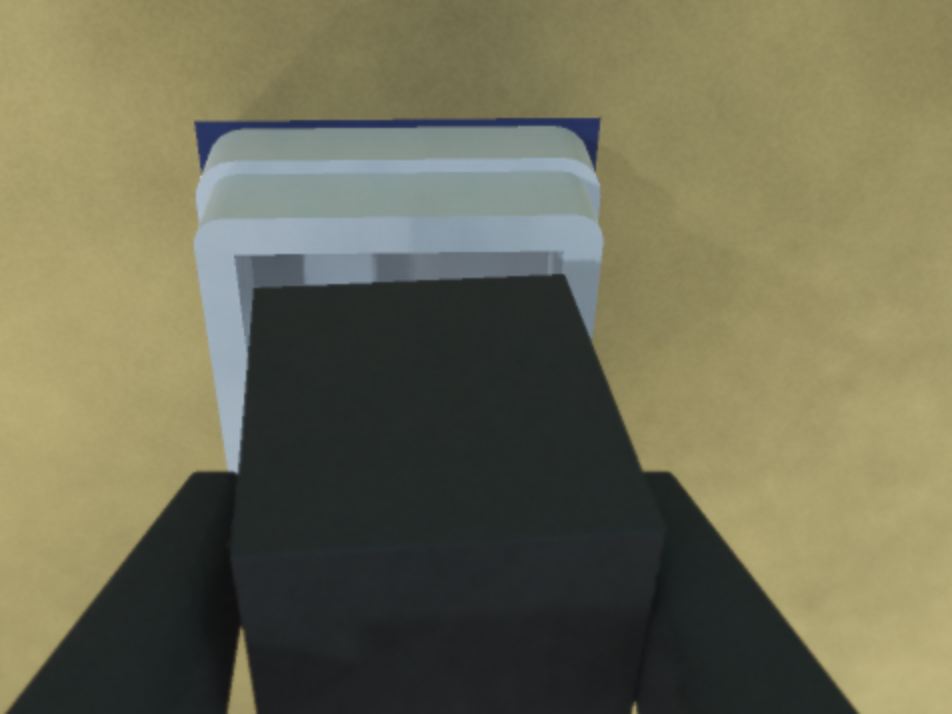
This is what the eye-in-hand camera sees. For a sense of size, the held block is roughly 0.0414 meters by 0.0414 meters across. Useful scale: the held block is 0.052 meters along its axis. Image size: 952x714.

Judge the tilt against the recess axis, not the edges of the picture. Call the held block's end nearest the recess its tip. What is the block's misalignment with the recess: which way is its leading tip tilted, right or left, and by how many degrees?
Left, 3.8 degrees
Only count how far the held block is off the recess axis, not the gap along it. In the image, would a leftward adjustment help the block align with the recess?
Yes
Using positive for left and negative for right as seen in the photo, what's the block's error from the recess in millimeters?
-1.5 mm
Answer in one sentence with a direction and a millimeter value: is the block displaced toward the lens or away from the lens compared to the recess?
It is displaced 3.7 mm toward the lens.
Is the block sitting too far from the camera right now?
No
